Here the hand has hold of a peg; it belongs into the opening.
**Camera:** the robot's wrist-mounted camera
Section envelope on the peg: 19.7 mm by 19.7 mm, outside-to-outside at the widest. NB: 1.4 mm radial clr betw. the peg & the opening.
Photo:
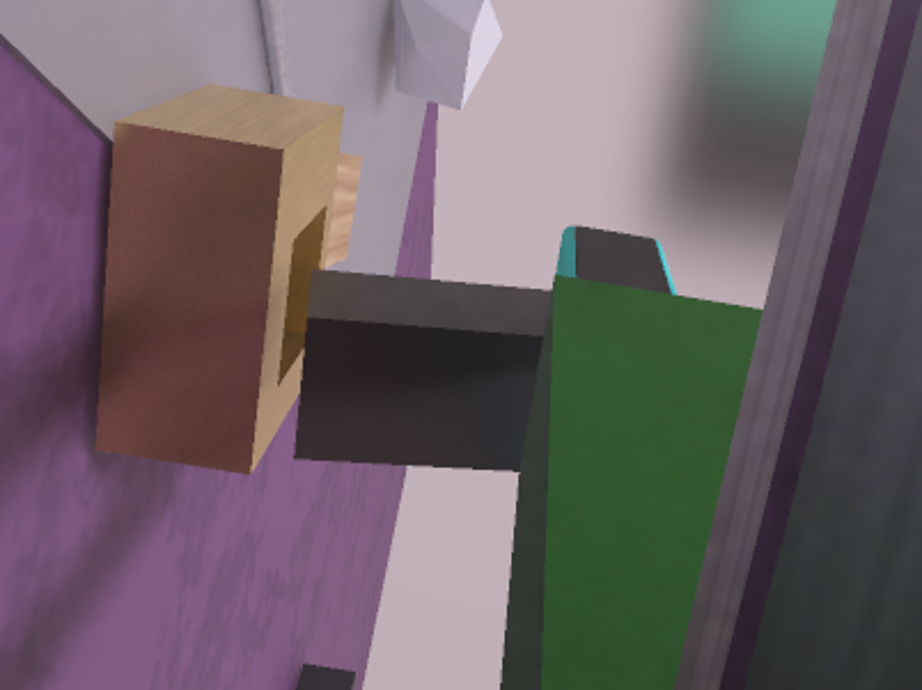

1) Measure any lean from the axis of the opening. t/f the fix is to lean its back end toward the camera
true
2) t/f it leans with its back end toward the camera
false
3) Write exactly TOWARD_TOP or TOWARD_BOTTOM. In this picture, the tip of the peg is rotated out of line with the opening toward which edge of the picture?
TOWARD_BOTTOM
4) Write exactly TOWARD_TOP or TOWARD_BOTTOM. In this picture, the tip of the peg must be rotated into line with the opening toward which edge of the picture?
TOWARD_TOP
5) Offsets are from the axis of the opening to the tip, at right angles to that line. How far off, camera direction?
16.9 mm too close to the camera.
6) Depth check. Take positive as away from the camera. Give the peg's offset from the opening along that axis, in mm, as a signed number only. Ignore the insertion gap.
-16.9
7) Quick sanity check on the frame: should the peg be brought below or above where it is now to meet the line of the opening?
Above
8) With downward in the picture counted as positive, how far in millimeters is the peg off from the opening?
+9.6 mm
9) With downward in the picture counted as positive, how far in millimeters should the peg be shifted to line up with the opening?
-9.6 mm
